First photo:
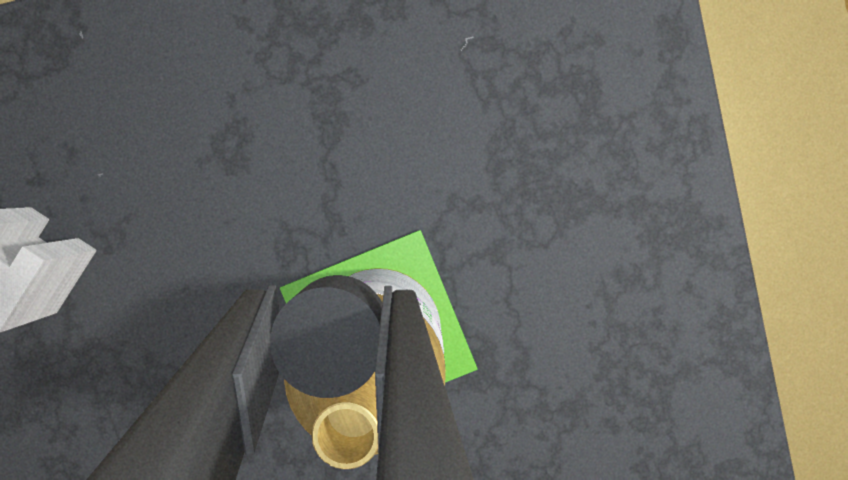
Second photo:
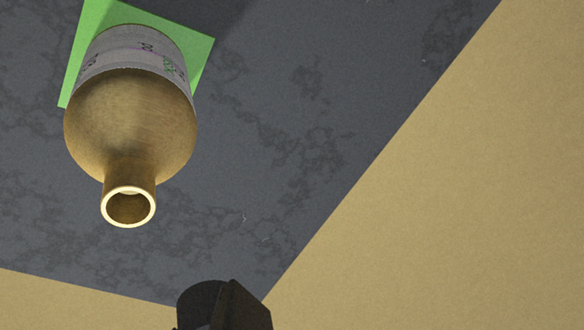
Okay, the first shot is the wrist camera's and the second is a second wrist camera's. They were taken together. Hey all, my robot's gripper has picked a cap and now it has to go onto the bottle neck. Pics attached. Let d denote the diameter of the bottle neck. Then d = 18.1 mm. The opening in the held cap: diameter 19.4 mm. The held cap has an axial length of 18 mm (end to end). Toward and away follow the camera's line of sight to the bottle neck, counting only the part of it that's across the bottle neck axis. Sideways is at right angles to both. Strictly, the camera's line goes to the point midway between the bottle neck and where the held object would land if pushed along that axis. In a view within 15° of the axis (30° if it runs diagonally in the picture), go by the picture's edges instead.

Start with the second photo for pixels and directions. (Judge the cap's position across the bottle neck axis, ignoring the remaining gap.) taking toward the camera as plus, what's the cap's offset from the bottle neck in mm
-25 mm
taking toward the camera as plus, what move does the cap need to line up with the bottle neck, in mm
+25 mm
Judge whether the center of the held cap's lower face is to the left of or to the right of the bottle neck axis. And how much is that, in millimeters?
Right, 25 mm
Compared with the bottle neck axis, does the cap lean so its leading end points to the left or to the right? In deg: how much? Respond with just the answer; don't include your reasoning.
0 degrees
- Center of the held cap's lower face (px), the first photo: [338, 323]
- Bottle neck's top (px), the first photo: [345, 436]
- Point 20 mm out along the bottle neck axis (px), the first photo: [335, 469]
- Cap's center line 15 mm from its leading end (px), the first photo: [328, 339]
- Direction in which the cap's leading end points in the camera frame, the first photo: [0.00, -0.08, 1.00]
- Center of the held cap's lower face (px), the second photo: [208, 302]
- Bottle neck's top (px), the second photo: [128, 207]
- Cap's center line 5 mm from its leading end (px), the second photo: [210, 313]
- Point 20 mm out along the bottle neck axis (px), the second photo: [126, 246]
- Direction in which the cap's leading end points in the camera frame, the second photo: [-0.26, -0.53, 0.81]
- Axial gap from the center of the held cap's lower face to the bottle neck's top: 24 mm
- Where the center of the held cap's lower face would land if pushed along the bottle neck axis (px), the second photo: [202, 253]
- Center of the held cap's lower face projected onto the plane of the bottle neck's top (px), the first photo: [350, 304]
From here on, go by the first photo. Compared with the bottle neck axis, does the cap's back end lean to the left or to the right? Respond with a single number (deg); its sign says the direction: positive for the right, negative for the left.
0
